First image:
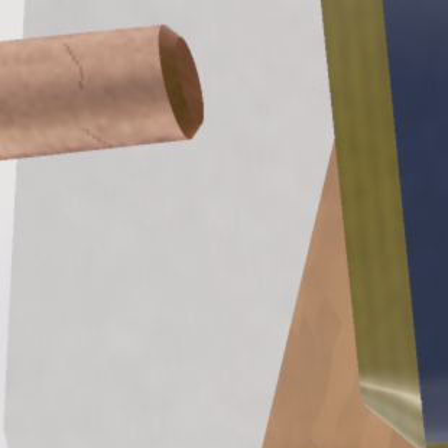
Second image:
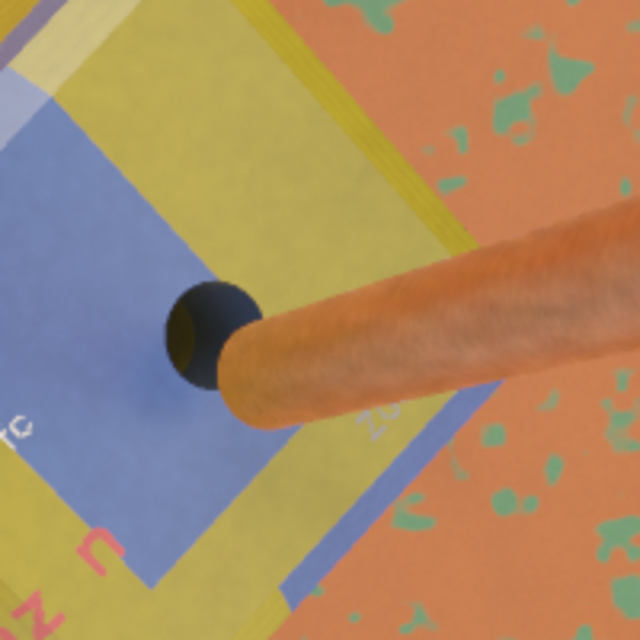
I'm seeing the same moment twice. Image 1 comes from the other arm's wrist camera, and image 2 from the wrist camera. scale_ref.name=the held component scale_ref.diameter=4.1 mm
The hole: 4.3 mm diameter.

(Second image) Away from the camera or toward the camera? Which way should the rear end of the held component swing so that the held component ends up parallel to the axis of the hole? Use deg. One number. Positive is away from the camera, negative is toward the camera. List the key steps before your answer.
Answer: Tip at (263, 376)
20 mm back along its center line: (486, 315)
If it were straight, that would be at (481, 378)
The difference has a component of 5.1 px away from the camera
At about 29.28 px/mm, that's 5.1 / 29.28 = 0.2 mm
Its rear end leans asin(0.2 / 20) = 1° that way, so its tip points toward the camera
Answer: -1

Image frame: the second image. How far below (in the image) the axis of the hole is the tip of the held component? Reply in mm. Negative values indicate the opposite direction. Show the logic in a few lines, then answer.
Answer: Tip at (263, 376), hole at (215, 336)
Gap along the axis ≈ 5.7 mm
Pushed straight in, it lands at (214, 376)
Its miss has a component of 40.4 px down in the image
Scale that way ≈ 25.63 px/mm
Offset = 40.4 / 25.63 = 1.6 mm
Answer: 1.6

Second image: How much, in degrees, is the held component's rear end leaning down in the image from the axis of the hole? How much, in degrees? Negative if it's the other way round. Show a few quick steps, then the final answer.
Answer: Tip at (263, 376)
20 mm back along its center line: (486, 315)
If it were straight, that would be at (481, 378)
The difference has a component of 62.9 px up in the image
At about 32.64 px/mm, that's 62.9 / 32.64 = 1.9 mm
Its rear end leans asin(1.9 / 20) = 5° that way, so its tip points down in the image
Answer: -5
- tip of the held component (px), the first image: (190, 81)
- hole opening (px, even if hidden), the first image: (354, 112)
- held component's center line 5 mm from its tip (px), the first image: (51, 96)
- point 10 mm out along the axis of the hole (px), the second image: (304, 333)
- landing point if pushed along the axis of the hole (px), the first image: (349, 77)

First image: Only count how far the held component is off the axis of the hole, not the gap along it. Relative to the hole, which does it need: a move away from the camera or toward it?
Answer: away
